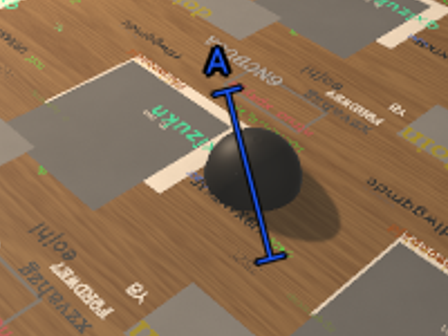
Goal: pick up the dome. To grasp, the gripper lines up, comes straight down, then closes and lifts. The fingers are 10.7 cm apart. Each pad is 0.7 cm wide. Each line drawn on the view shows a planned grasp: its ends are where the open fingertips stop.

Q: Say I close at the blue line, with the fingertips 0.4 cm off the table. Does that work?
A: Yes.
